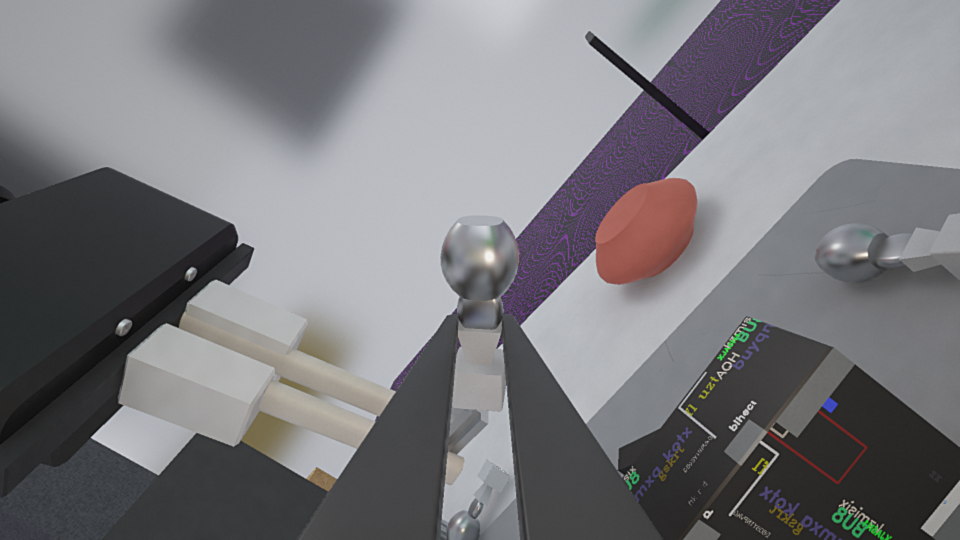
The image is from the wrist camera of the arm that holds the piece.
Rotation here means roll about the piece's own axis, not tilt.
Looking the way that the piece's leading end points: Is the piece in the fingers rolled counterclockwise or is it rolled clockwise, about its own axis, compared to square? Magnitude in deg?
clockwise, 8°

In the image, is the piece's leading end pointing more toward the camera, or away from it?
away

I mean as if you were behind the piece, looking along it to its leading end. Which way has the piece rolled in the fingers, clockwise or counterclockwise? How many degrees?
clockwise, 8°

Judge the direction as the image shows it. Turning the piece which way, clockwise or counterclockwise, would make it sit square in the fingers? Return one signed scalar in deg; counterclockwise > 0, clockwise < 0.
8

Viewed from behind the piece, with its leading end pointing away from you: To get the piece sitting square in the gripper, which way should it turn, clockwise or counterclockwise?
counterclockwise
